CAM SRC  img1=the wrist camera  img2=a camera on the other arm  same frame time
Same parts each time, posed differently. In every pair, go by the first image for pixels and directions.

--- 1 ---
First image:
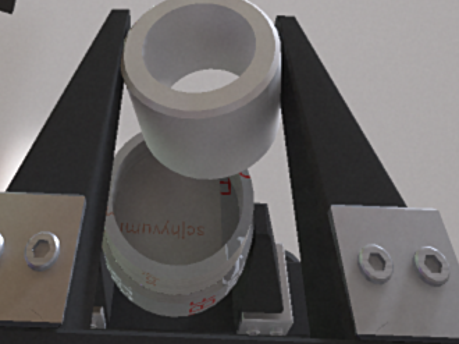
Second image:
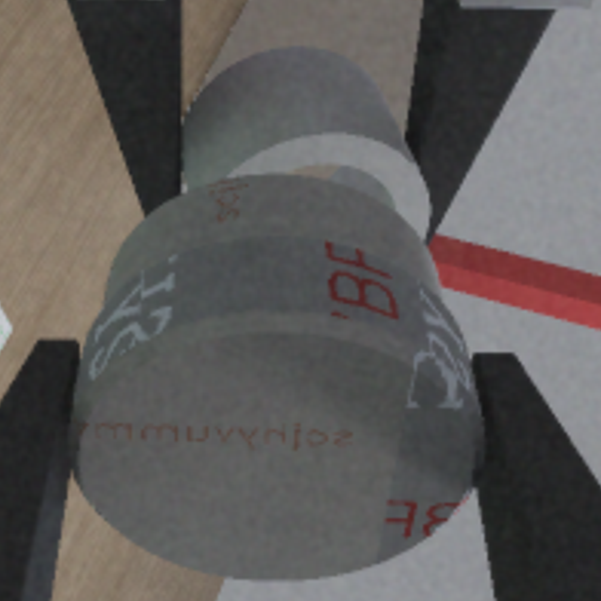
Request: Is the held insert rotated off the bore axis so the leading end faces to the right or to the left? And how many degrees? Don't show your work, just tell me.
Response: right, 9°
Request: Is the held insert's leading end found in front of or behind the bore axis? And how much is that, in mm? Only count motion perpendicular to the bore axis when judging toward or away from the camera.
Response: behind, 9.1 mm
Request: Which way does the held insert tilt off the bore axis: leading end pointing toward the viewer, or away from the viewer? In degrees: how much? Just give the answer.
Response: away, 1°
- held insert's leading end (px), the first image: [209, 109]
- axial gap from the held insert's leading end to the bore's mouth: 25.9 mm

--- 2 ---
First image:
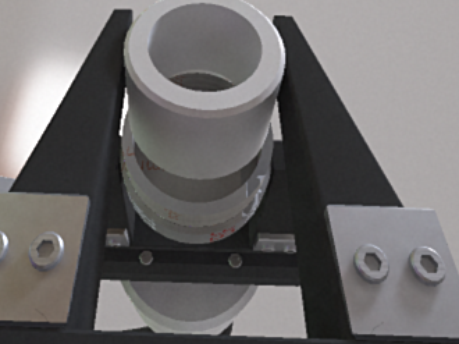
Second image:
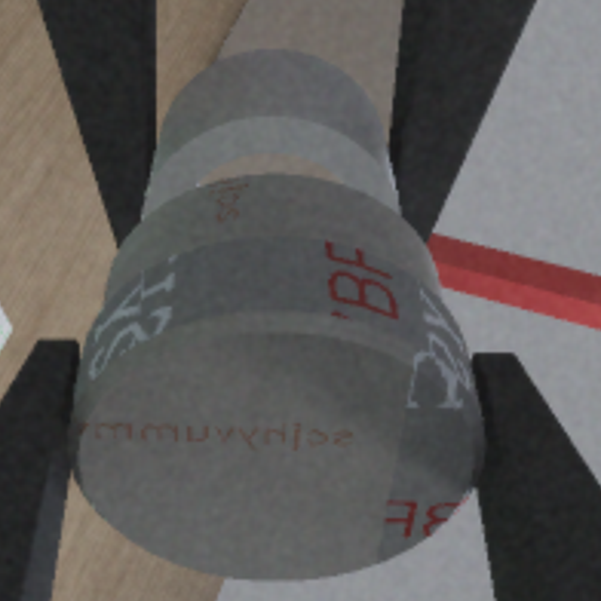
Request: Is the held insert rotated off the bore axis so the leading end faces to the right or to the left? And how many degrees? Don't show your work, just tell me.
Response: left, 1°
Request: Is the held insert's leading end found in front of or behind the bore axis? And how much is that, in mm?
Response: in front, 0.1 mm
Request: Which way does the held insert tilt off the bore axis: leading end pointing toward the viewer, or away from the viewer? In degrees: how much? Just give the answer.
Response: toward, 9°
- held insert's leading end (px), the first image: [198, 109]
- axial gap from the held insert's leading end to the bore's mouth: 14.0 mm

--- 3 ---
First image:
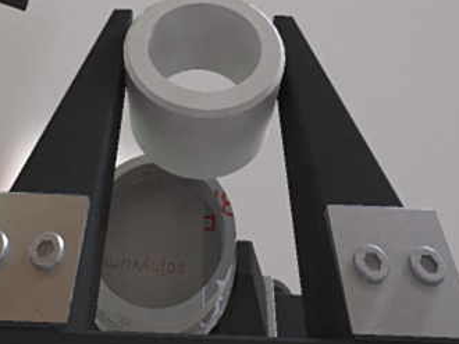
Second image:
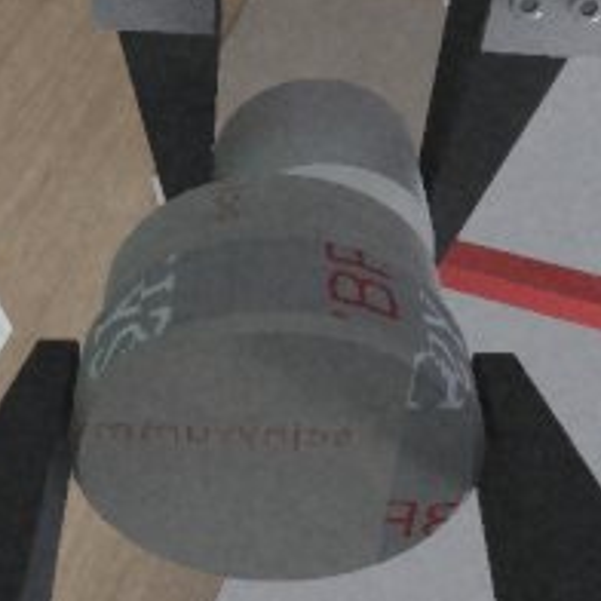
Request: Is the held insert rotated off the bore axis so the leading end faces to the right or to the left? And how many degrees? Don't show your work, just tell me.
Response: right, 1°
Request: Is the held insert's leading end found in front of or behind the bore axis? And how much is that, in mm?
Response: behind, 16.4 mm
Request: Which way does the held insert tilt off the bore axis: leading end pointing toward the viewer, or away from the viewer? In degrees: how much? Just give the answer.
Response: 0°
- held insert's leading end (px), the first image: [199, 110]
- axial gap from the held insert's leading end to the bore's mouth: 29.9 mm

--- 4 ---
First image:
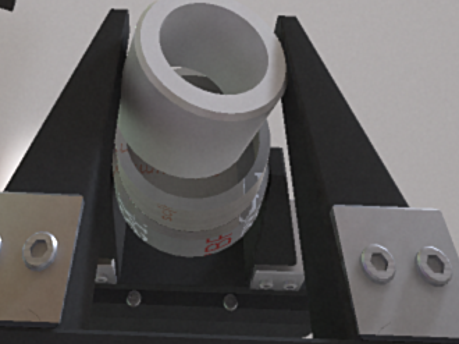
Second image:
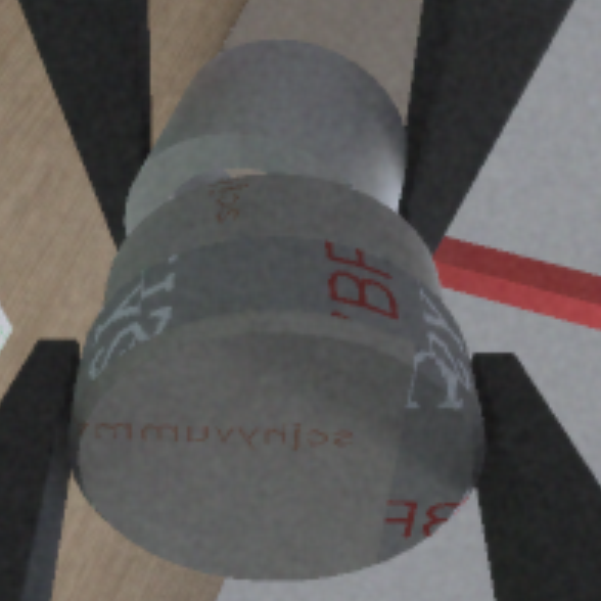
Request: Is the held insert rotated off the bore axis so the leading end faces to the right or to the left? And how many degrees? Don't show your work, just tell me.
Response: left, 14°
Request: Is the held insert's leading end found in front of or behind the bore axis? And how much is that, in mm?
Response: in front, 0.8 mm
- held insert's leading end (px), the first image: [184, 108]
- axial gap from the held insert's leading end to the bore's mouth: 11.1 mm

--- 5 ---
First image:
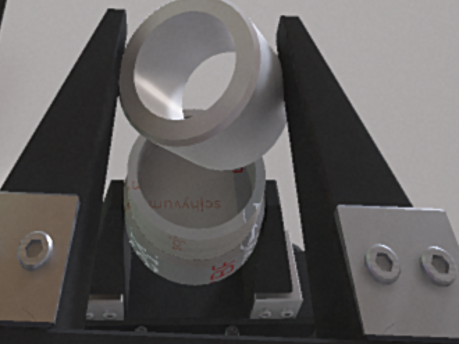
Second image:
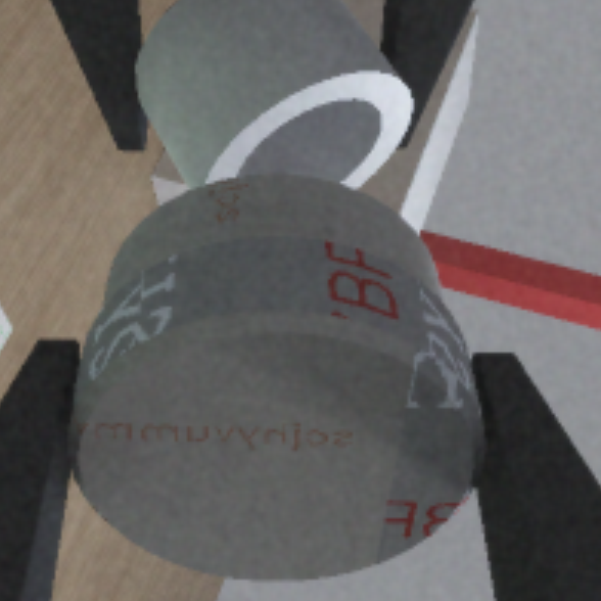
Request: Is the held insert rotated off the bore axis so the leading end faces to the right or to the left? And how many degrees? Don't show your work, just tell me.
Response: right, 25°
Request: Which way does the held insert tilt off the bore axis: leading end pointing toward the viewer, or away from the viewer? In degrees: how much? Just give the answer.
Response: away, 24°
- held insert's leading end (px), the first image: [224, 97]
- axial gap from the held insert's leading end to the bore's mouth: 32.1 mm
